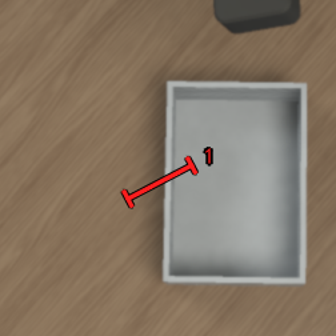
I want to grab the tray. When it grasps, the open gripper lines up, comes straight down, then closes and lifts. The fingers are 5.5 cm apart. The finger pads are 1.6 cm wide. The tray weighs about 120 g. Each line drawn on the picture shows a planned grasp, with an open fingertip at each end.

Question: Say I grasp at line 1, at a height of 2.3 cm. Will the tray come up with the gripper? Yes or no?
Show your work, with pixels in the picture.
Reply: Open fingertips: (127, 198) and (191, 165)
Way in: clear.
The fingers overlap it by 2.2 cm from their tips.
Width at the pads: 1.1 cm
Once gripped, the pads press on it head-on.
Weight: about 120 g
Center of mass: (235, 187), 5.1 cm horizontally from the middle of where it's gripped
The pads can hold that.
Answer: Yes
